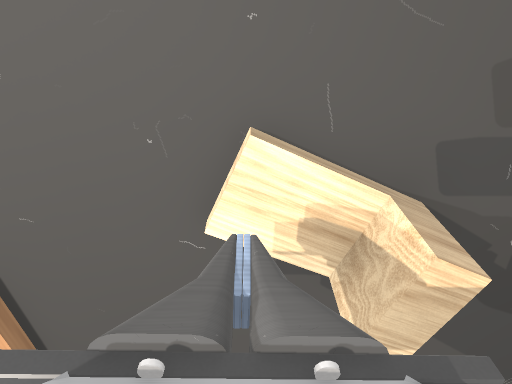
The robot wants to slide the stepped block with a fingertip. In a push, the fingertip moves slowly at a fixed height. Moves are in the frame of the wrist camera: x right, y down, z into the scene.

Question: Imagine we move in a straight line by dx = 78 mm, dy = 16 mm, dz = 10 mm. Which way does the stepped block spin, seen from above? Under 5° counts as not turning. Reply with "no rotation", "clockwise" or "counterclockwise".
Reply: clockwise

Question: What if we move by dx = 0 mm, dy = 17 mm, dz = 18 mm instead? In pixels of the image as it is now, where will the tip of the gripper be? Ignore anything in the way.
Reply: (245, 284)
